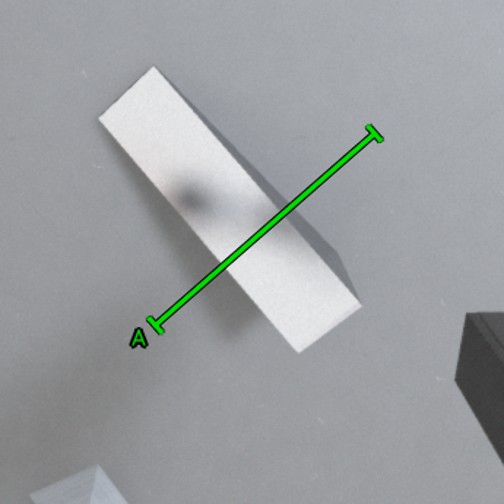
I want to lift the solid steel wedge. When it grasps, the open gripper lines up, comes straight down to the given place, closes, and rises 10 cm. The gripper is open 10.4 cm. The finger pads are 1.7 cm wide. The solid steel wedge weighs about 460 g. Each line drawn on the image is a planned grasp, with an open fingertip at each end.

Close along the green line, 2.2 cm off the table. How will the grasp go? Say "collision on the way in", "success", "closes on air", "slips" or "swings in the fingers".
success
